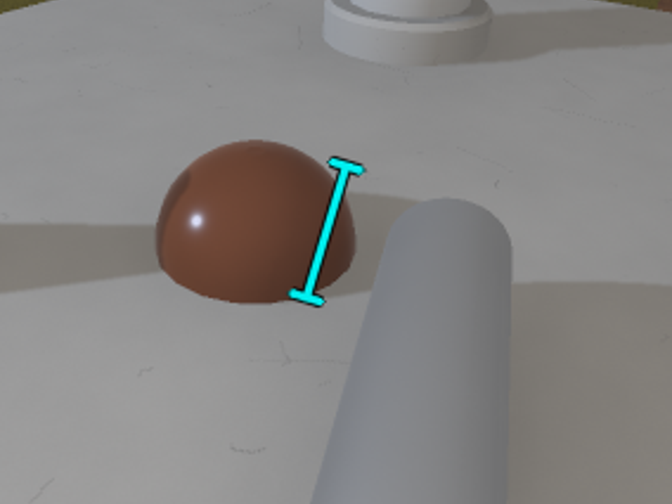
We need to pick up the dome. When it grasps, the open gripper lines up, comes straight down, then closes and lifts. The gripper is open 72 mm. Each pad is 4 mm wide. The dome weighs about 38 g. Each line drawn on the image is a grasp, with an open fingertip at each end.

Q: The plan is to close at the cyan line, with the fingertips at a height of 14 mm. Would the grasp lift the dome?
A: No
